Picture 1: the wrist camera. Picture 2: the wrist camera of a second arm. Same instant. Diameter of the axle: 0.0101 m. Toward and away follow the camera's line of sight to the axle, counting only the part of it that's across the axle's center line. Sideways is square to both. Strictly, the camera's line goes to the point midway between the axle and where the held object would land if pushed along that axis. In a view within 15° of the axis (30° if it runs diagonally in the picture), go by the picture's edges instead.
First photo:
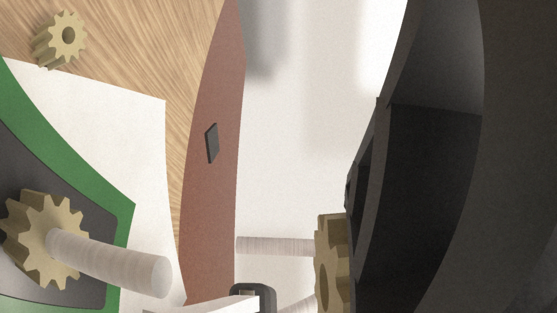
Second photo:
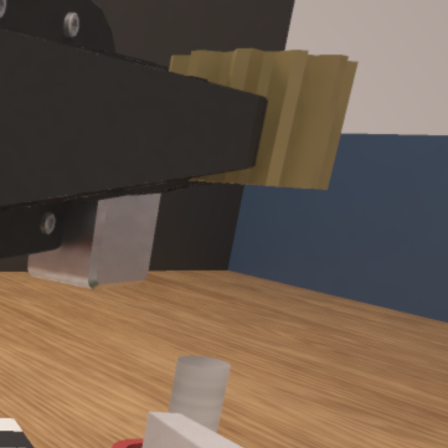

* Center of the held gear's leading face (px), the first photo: [323, 287]
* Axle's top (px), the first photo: [162, 277]
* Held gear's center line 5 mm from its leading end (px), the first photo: [347, 284]
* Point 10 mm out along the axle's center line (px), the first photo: [203, 284]
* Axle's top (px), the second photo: [203, 362]
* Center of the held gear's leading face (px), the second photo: [235, 183]
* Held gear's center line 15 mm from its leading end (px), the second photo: [253, 98]
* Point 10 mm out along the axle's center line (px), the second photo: [213, 313]
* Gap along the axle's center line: 3.47 cm
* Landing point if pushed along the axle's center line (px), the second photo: [201, 360]
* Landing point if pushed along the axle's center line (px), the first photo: [160, 277]
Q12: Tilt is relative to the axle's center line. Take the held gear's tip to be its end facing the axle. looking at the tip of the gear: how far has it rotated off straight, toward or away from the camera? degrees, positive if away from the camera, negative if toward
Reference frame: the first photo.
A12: +2°
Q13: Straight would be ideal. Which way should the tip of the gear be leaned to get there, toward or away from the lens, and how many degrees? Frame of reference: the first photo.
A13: Toward the lens, 2°
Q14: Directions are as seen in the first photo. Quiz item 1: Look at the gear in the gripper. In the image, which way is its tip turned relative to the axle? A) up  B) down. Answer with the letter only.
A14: B
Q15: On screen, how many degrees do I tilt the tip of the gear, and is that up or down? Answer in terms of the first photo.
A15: 2°, up
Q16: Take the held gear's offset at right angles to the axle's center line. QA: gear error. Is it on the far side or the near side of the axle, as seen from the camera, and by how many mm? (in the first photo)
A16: Near side, 1.1 mm
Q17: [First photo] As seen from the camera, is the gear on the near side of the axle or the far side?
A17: near
